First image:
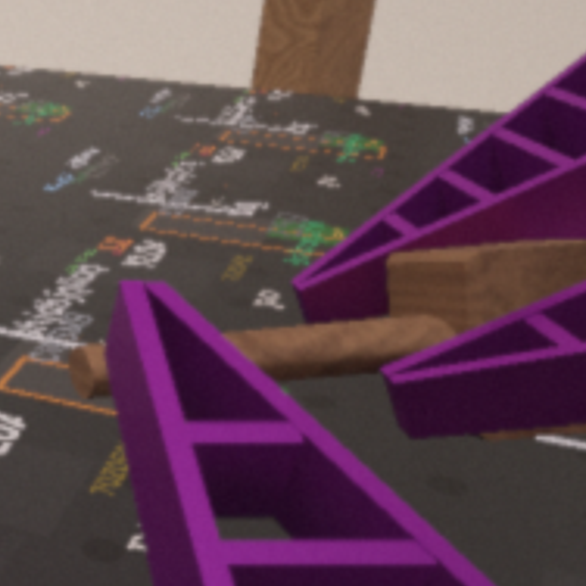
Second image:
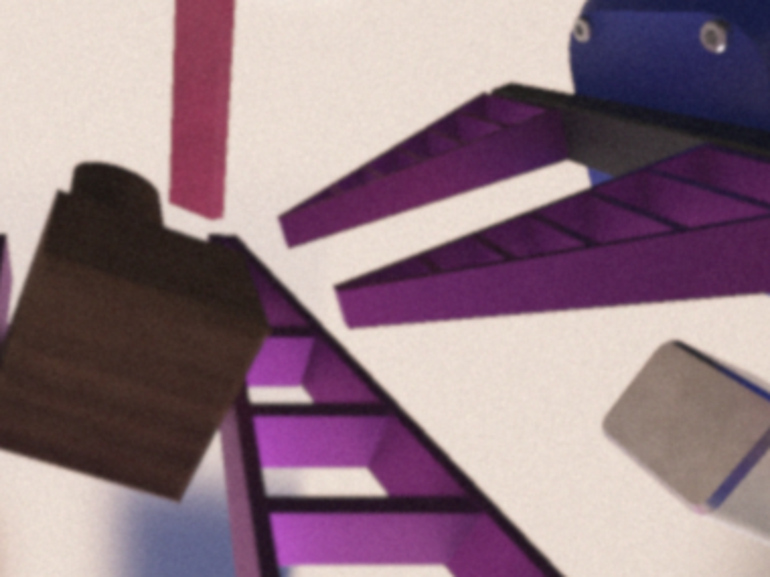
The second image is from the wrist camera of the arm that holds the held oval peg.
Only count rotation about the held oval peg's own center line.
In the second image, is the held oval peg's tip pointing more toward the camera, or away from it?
away
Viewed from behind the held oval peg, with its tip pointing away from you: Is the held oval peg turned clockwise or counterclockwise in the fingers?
clockwise
